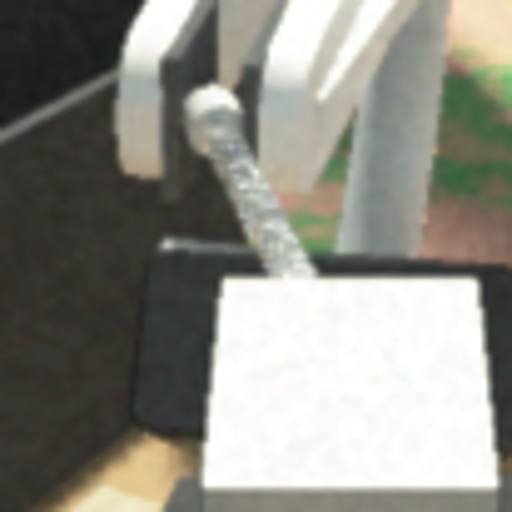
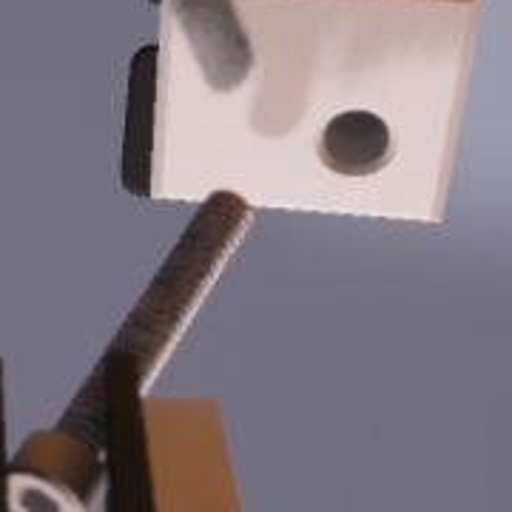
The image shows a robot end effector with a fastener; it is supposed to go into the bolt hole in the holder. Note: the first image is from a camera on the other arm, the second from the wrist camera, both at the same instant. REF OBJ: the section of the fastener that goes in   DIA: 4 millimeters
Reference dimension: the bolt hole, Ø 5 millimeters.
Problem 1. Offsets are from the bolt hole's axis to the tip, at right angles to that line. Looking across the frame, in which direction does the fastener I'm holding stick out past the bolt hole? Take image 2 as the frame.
To the left.
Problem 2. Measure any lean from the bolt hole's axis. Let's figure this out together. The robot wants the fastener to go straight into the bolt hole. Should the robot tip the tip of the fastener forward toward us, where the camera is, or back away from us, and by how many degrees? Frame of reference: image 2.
Back away from us, 9 degrees.
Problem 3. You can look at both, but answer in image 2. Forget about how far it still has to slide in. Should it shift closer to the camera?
Yes
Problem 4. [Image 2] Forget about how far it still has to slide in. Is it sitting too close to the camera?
No
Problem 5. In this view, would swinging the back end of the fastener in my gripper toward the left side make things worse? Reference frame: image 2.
Yes
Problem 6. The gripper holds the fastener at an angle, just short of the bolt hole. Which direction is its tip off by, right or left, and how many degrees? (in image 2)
Right, 20 degrees
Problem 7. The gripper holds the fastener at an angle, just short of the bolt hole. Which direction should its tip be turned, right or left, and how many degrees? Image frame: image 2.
Left, 20 degrees
